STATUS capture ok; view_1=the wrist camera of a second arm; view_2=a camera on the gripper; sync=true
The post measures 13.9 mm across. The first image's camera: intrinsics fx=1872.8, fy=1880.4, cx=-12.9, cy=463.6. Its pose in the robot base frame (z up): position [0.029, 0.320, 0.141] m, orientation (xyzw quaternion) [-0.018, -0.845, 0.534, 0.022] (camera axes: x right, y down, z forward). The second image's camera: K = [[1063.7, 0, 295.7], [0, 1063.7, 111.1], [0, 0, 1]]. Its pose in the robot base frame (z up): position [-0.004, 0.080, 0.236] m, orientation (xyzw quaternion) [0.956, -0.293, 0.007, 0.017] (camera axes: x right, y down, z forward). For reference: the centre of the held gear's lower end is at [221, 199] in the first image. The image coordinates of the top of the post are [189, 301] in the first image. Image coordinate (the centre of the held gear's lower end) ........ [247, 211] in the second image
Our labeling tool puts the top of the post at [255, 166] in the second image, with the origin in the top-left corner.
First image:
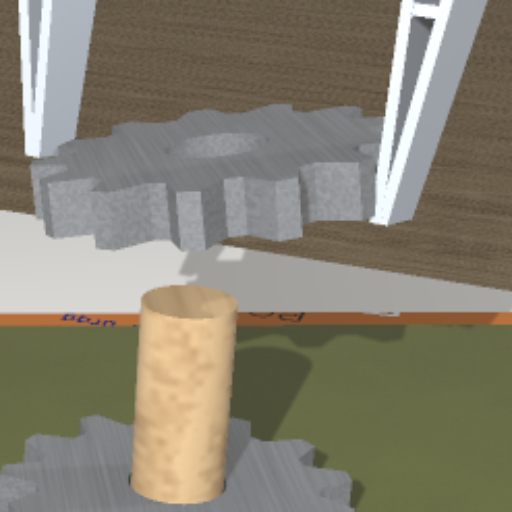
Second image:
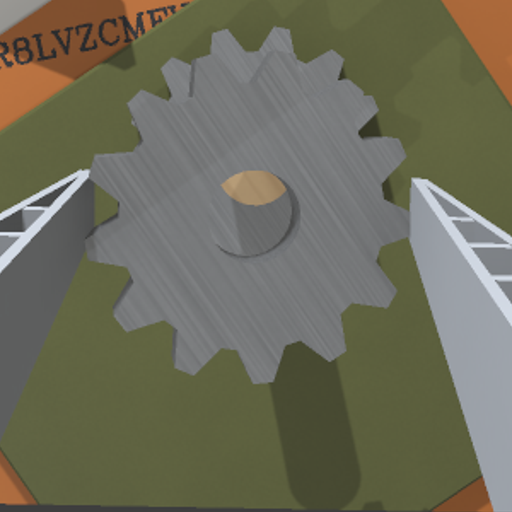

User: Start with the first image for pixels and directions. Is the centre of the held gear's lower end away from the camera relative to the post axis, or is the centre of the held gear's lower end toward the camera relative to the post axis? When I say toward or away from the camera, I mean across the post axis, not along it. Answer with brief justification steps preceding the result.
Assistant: Leading end at [221, 199], post at [189, 301]
Gap along the axis ≈ 13.7 mm
Pushed straight on, it lands at [214, 290]
Its miss has a component of 12.8 px away from the camera
Scale that way ≈ 2.39 px/mm
Offset = 12.8 / 2.39 = 5.4 mm
Answer: away

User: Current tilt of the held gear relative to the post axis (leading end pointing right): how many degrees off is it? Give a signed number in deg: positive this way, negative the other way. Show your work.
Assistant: Leading end at [221, 199]
10 mm back along its center line: [215, 130]
If it were straight, that would be at [226, 130]
The difference has a component of 10.8 px left
At about 7.14 px/mm, that's 10.8 / 7.14 = 1.5 mm
Its rear end leans asin(1.5 / 10) = 9° that way, so its leading end points right
Answer: 9

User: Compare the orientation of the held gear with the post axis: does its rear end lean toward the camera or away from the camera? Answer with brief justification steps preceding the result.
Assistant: Leading end at [221, 199]
10 mm back along its center line: [215, 130]
If it were straight, that would be at [226, 130]
The difference has a component of 1.1 px away from the camera
At about 1.89 px/mm, that's 1.1 / 1.89 = 0.6 mm
Its rear end leans asin(0.6 / 10) = 3° that way, so its leading end points toward the camera
Answer: away

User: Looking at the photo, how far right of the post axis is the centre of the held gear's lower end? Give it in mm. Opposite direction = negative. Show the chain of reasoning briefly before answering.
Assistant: Leading end at [221, 199], post at [189, 301]
Gap along the axis ≈ 13.7 mm
Pushed straight on, it lands at [214, 290]
Its miss has a component of 24.3 px right
Scale that way ≈ 6.93 px/mm
Offset = 24.3 / 6.93 = 3.5 mm
Answer: 3.5

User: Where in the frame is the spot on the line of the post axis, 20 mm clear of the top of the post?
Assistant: [198, 166]

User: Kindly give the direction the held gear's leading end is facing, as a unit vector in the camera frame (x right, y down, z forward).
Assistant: [0.13, 0.93, 0.36]

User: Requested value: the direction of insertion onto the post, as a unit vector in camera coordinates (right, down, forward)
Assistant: [-0.02, 0.90, 0.43]

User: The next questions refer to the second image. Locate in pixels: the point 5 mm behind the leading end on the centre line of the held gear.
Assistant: [252, 214]

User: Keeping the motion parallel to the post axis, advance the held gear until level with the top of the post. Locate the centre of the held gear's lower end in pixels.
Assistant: [249, 201]
